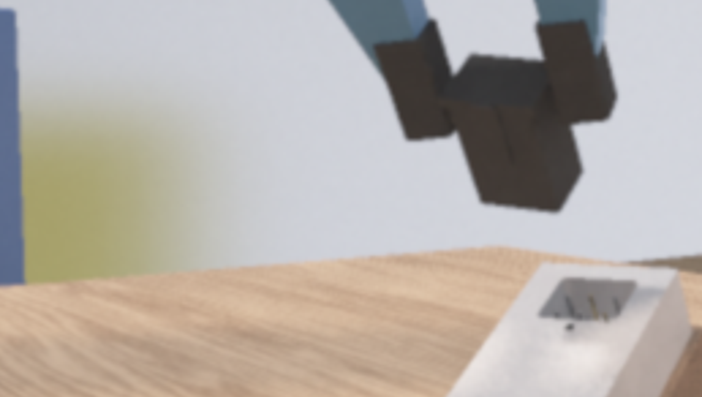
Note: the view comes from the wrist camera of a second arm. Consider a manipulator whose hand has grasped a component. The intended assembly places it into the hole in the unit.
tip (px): (532, 186)
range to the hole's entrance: 28.9 cm
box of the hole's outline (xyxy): [534, 276, 640, 322]
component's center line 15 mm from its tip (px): (516, 132)
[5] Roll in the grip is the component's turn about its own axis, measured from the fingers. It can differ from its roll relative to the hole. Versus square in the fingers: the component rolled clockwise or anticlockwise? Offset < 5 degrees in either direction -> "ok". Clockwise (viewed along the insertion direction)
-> clockwise
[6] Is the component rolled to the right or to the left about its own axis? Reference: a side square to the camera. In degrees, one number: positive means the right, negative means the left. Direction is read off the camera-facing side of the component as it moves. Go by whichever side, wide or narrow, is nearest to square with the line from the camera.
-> -34
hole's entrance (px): (588, 299)
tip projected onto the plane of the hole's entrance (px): (567, 304)
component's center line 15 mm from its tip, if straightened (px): (514, 125)
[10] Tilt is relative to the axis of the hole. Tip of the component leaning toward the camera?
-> No
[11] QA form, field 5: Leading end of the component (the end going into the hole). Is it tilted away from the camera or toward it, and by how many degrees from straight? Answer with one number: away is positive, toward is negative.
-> 11°
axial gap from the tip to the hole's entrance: 31.3 mm
